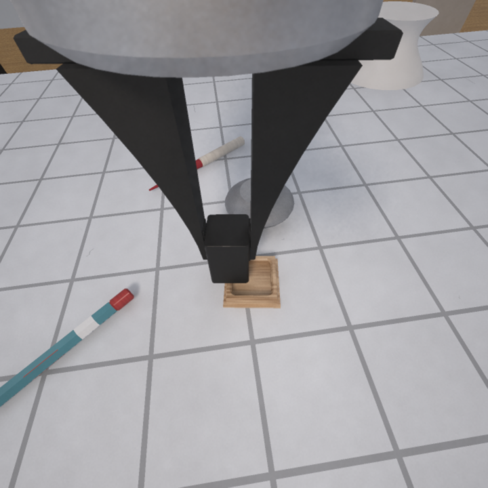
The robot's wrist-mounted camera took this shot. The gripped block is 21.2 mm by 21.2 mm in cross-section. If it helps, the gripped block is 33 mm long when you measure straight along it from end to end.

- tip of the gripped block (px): (230, 267)
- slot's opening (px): (251, 276)
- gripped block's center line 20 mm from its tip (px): (228, 246)
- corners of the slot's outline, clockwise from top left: (233, 259), (270, 259), (271, 294), (231, 293)
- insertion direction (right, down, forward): [0.03, 0.59, 0.81]
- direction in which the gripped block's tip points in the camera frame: [0.01, 0.63, 0.78]
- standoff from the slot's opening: 1.9 mm
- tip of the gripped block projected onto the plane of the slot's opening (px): (231, 269)
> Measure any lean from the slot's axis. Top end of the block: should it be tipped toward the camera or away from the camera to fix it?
toward
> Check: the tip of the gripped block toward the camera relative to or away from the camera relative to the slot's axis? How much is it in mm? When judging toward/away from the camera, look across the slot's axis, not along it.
5.7 mm away
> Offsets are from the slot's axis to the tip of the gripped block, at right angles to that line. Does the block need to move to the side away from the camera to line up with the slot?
No
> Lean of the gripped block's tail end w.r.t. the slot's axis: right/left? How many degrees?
2 deg right
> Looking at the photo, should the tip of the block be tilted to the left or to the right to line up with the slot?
To the right.
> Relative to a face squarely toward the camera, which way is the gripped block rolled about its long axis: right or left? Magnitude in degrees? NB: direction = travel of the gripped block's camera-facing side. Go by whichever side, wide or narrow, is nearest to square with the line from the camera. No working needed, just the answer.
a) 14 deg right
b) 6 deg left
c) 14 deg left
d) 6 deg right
b
